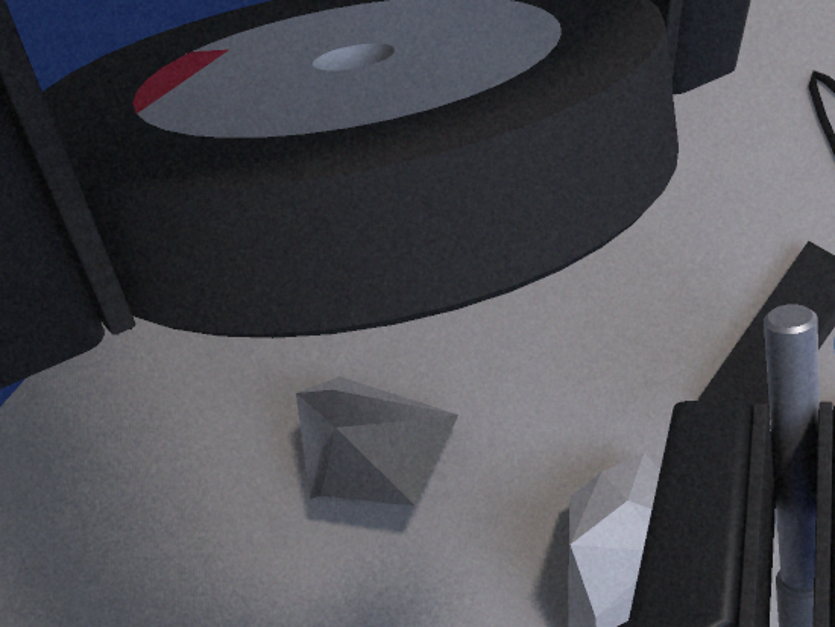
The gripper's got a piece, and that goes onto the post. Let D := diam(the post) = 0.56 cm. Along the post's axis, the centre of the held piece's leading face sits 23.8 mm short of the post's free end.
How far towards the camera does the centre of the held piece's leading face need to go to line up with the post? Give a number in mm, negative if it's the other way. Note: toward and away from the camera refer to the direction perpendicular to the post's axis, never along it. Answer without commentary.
-11.6
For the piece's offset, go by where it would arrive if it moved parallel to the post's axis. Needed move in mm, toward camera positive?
-11.6 mm
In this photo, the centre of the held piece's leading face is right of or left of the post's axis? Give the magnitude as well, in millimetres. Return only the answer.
left, 33.0 mm
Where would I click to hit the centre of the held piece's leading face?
(393, 189)
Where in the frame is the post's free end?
(790, 315)
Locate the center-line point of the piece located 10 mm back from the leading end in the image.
(354, 58)
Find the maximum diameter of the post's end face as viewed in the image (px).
45 px
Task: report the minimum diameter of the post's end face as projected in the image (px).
23 px
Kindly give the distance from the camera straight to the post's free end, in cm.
10.8 cm
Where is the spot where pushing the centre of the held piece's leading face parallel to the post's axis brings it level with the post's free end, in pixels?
(465, 431)
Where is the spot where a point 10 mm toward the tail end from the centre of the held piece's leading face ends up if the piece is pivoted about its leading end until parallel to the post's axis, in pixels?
(354, 58)
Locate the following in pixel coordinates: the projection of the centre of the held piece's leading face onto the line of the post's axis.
(779, 83)
